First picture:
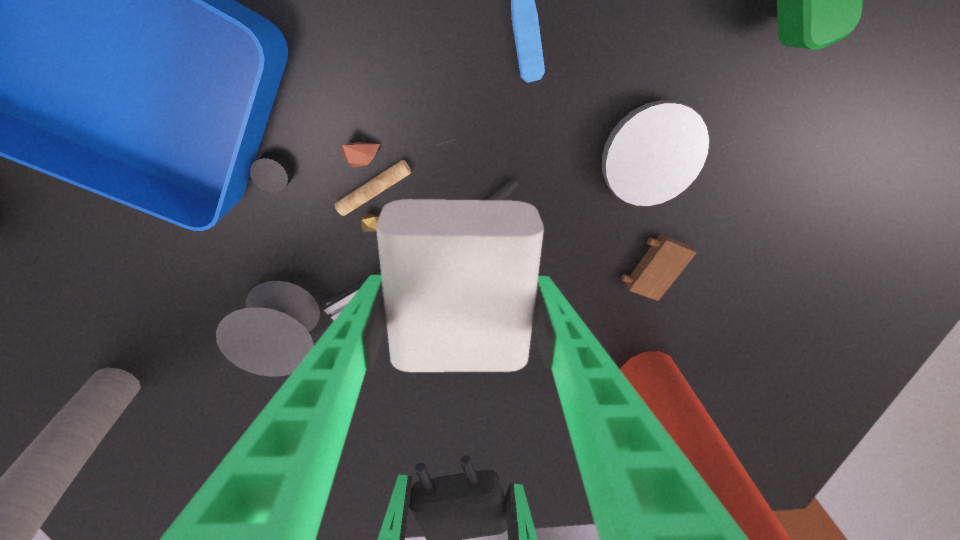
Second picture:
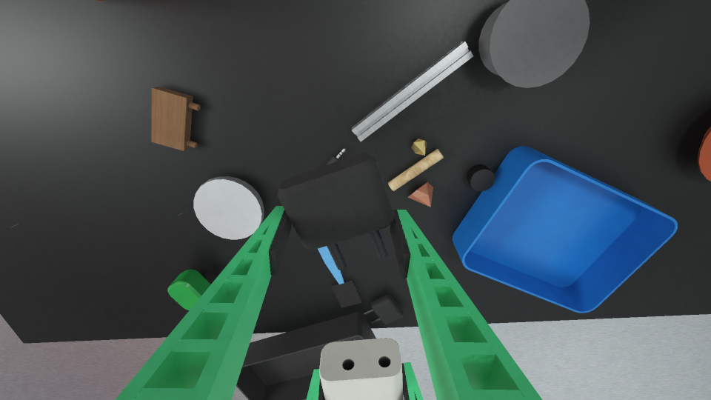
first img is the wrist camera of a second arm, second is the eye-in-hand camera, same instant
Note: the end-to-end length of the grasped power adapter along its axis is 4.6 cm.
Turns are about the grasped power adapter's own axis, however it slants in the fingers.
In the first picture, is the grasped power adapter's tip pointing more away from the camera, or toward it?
Toward
